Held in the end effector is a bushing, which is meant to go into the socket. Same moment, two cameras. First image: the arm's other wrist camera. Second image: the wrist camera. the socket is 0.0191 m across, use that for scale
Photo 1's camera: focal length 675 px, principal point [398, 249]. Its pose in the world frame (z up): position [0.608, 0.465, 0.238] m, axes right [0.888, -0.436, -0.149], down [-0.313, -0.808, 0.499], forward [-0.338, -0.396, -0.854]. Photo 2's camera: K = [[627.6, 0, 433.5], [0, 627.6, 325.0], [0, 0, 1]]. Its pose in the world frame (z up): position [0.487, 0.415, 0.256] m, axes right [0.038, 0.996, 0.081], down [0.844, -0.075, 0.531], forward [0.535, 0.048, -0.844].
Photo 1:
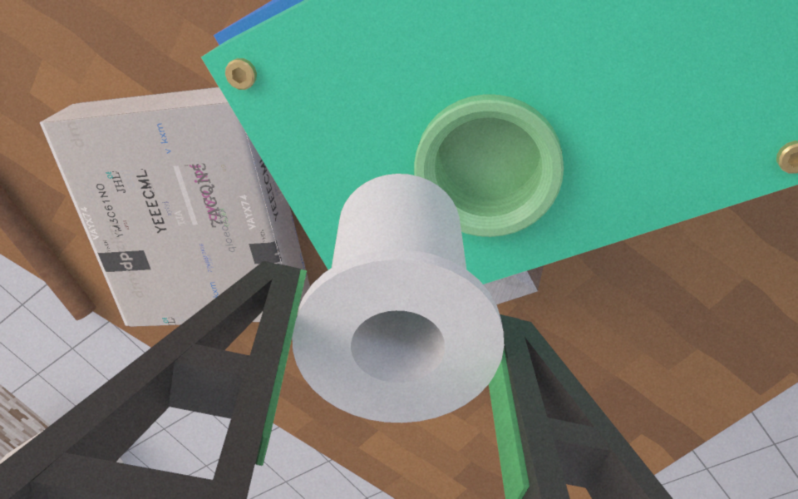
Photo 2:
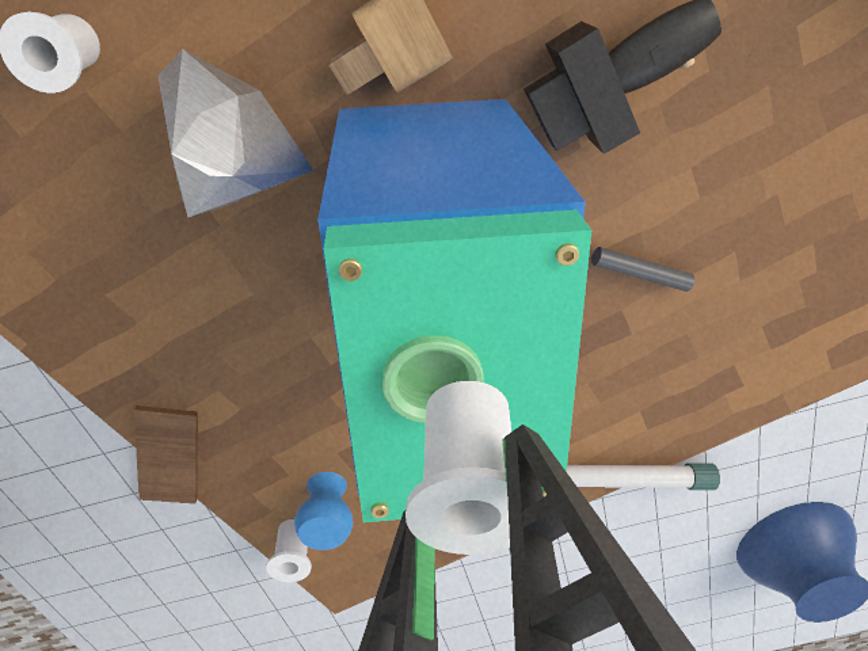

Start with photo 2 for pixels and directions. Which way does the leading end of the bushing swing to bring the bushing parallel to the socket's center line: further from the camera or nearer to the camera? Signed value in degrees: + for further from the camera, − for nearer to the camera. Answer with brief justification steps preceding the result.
If it were straight, the bushing would be seen about 41° from end-on
It's seen about 47° from end-on
Its back end leans 47 - 41 = 6° further from the camera, so its leading end points nearer to the camera
Answer: 6
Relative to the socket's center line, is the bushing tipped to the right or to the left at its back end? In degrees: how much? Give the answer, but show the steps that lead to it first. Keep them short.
Leading end at [467, 410]
20 mm back along its center line: [470, 487]
If it were straight, that would be at [480, 478]
The difference has a component of 11.0 px to the left
At about 5.25 px/mm, that's 11.0 / 5.25 = 2.1 mm
Its back end leans asin(2.1 / 20) = 6° that way, so its leading end points to the right
Answer: left, 6°
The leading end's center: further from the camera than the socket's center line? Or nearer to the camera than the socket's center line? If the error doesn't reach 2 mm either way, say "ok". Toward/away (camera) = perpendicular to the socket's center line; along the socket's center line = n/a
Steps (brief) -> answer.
Photo 2: leading end at [467, 410], socket at [433, 385]
Photo 1: leading end at [399, 228], socket at [487, 172]
Let g be the gap along the axis, d the offset away from photo 2's camera, and s the offset to the right in photo 2
s ≈ 6.9 mm
In photo 2 it looks 6.4 mm out along the axis: 0.61 g + 0.79 d - 0.03 s = 6.4
In photo 1 it looks 9.2 mm out along the axis: 0.4 g - 0.5 d - 0.77 s = 9.2
Solving: g = 23.8 mm, d = -10.0 mm
Answer: nearer
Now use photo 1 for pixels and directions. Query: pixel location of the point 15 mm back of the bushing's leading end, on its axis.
[398, 287]
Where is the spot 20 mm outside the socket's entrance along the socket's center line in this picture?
[482, 226]
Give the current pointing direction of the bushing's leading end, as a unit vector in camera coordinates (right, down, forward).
[0.01, -0.54, 0.84]
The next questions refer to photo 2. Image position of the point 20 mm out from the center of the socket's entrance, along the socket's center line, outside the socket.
[440, 438]
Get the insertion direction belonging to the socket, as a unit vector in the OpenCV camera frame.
[-0.08, -0.53, 0.84]
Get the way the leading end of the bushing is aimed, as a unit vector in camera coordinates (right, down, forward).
[0.01, -0.63, 0.78]
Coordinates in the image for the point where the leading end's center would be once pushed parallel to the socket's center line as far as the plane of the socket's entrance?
[455, 349]
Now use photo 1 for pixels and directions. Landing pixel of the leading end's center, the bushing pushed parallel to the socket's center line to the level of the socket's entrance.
[419, 165]
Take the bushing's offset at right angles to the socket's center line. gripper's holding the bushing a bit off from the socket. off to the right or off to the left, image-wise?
to the left
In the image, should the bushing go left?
No
